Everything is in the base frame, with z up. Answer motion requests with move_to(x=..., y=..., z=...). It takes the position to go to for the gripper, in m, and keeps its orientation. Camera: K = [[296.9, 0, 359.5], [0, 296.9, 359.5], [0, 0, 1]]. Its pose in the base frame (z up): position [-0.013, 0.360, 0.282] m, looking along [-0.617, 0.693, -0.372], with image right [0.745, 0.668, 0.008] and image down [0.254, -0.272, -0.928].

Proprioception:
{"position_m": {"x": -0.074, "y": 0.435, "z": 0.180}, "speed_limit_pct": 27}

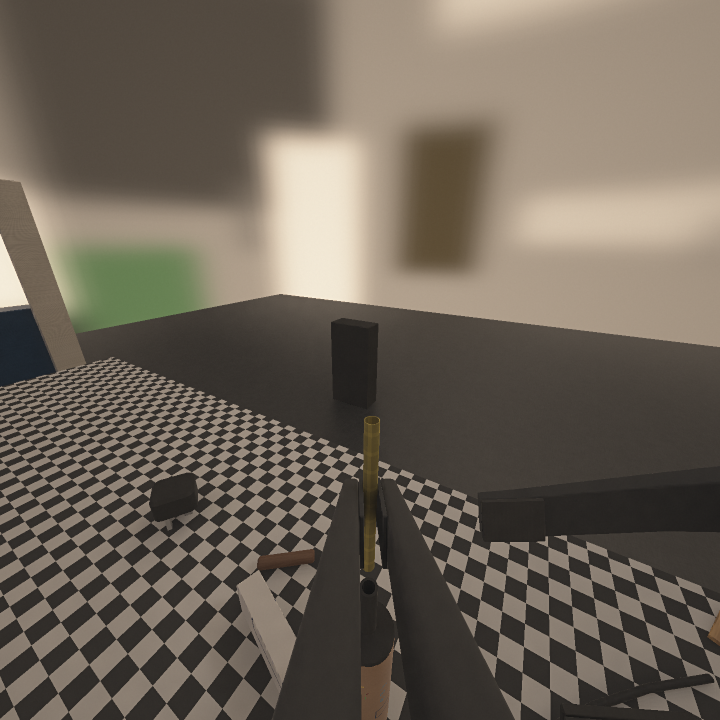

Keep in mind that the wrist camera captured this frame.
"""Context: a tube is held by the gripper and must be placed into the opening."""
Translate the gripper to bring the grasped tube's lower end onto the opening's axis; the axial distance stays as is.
move_to(x=-0.076, y=0.438, z=0.180)
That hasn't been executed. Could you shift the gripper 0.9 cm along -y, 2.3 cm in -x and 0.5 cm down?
move_to(x=-0.097, y=0.426, z=0.175)
